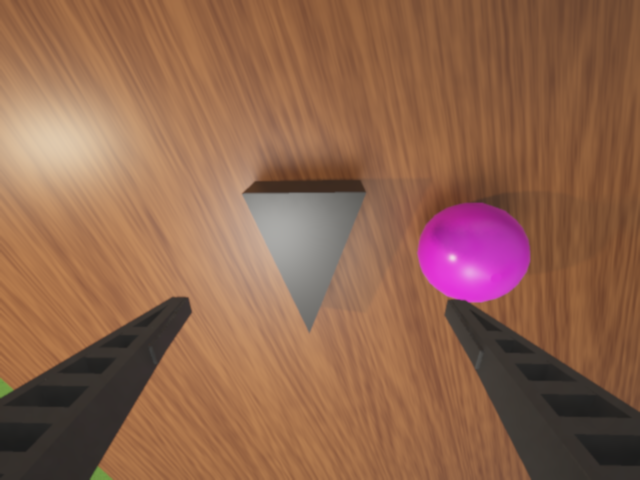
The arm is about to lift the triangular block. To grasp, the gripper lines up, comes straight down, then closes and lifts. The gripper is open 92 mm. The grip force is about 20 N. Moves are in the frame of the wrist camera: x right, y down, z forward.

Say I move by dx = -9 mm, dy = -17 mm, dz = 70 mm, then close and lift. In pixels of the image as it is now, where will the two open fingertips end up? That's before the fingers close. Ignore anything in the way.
[227, 251] and [378, 251]

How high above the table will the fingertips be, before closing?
40 mm

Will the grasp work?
No.

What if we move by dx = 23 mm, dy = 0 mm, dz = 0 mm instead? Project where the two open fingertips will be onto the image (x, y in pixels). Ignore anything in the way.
[254, 304] and [510, 307]

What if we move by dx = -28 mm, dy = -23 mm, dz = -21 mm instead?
[61, 242] and [380, 244]

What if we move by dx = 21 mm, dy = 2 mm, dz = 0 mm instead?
[247, 311] and [502, 313]

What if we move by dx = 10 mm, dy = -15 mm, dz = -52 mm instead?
[118, 287] and [636, 291]

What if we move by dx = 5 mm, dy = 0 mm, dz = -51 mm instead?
[90, 367] and [599, 375]

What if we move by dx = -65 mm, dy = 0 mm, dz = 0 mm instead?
[11, 304] and [262, 307]

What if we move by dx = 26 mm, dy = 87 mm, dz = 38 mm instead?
[277, 462] and [464, 466]

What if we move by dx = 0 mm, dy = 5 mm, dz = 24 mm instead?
[214, 304] and [421, 306]
